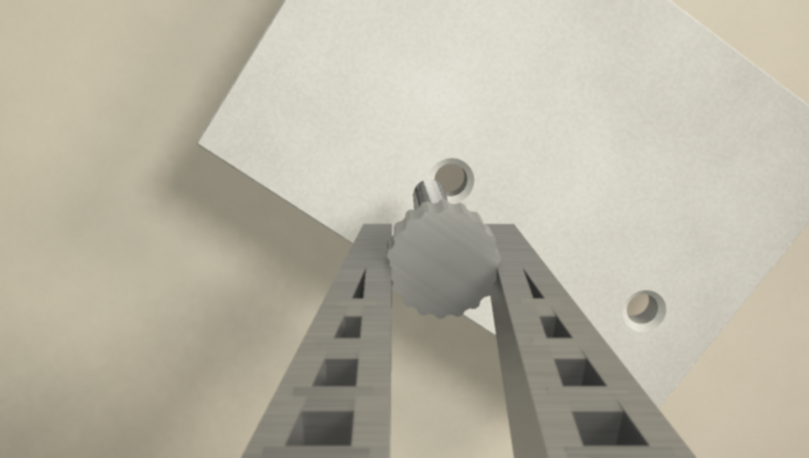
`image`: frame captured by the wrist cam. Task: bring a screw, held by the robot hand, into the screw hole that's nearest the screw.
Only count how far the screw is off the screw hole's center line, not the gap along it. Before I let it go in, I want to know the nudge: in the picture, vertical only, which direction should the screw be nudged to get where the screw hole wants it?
Up
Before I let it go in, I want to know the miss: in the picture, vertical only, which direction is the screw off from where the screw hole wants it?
Down
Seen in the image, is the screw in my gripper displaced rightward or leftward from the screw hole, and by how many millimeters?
Leftward, 5 mm
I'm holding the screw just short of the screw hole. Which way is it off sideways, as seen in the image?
Left.
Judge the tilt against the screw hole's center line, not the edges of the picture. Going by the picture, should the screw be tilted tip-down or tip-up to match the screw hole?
tip-down
